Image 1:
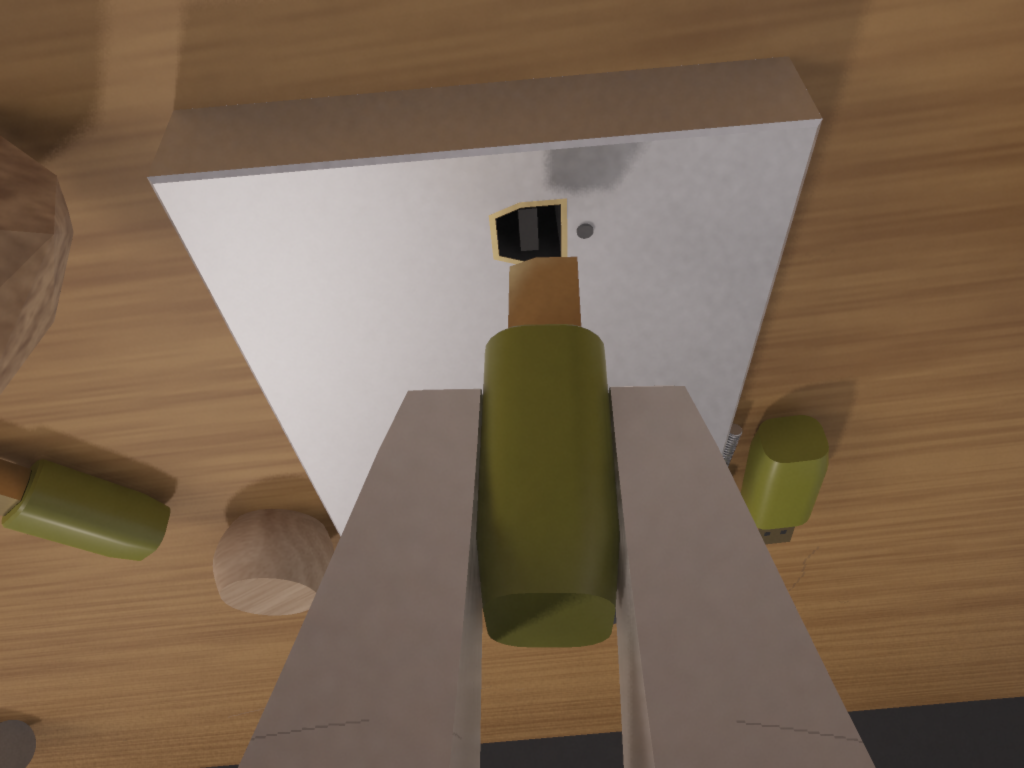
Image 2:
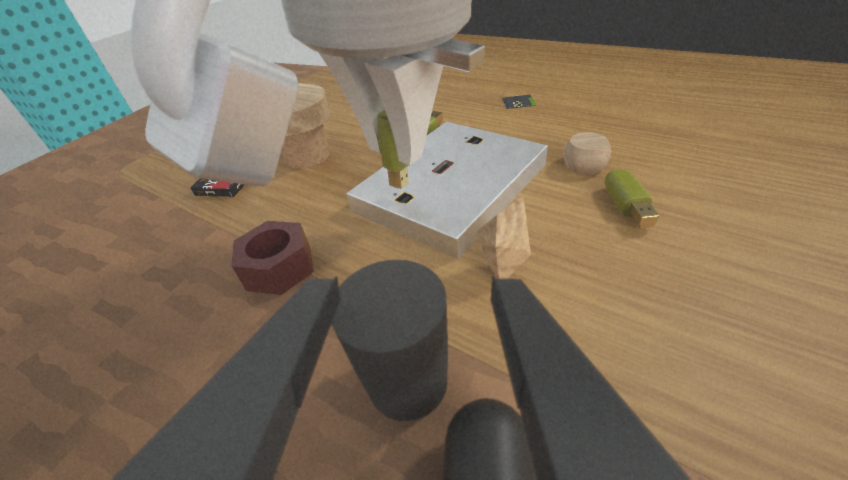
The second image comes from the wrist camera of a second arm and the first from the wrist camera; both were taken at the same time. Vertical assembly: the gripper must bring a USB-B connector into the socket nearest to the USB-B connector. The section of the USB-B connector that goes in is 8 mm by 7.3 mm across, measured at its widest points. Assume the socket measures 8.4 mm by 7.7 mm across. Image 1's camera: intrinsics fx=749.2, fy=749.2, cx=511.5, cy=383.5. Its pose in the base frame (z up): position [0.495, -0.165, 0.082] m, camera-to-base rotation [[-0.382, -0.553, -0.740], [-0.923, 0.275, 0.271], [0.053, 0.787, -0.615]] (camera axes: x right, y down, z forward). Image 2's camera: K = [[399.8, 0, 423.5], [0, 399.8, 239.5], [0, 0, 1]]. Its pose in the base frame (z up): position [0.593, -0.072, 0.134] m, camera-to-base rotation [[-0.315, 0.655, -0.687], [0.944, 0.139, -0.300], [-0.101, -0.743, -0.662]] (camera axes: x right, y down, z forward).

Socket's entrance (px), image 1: [529, 234]
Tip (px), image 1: [543, 282]
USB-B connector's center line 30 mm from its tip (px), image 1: [547, 528]
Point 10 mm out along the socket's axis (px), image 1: [535, 294]
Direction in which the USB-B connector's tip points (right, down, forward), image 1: [0.01, -0.79, 0.61]
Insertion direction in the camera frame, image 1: [-0.05, -0.79, 0.61]
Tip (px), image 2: [399, 184]
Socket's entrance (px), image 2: [404, 198]
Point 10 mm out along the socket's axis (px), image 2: [402, 182]
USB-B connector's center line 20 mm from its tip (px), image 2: [396, 149]
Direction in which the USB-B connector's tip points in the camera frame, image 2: [0.05, 0.72, 0.69]
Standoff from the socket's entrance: 9.1 mm
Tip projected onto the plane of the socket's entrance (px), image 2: [402, 198]
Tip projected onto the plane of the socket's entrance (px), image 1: [537, 228]

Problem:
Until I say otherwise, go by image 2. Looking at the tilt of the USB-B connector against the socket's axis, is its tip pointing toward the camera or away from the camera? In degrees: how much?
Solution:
Away, 3°

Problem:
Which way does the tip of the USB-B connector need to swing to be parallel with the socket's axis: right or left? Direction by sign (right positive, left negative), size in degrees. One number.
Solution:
3

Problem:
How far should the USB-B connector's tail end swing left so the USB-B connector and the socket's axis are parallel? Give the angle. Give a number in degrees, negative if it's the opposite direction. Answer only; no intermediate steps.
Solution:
3

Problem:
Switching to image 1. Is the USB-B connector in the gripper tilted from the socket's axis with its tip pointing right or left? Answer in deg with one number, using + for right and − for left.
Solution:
4

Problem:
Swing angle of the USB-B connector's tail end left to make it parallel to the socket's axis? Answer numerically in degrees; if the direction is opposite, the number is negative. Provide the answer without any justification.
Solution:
-4
